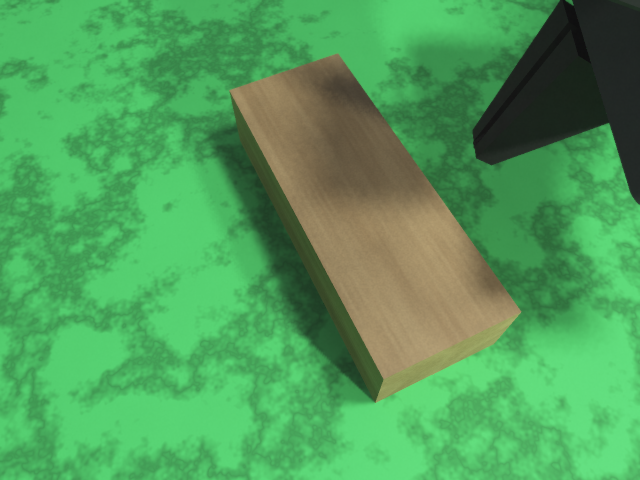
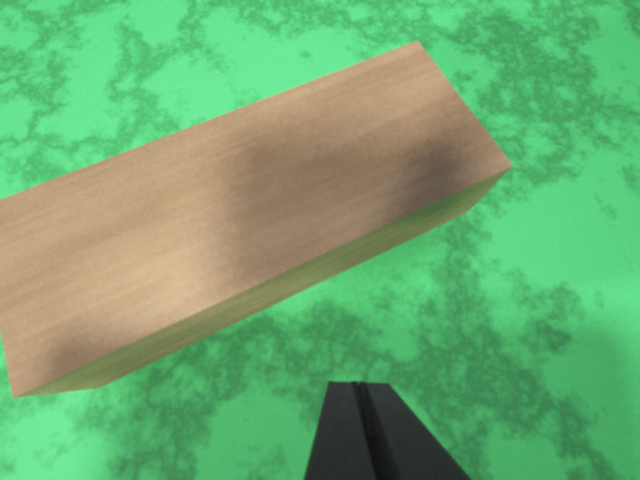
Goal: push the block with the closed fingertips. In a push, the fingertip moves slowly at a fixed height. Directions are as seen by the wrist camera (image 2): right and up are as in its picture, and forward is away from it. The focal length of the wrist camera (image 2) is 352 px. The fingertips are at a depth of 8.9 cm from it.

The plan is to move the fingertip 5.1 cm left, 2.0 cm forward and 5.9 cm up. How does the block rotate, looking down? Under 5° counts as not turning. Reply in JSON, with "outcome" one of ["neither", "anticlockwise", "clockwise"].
{"outcome": "clockwise"}

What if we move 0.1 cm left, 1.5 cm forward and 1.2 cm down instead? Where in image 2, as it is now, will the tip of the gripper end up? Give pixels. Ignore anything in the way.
(348, 414)
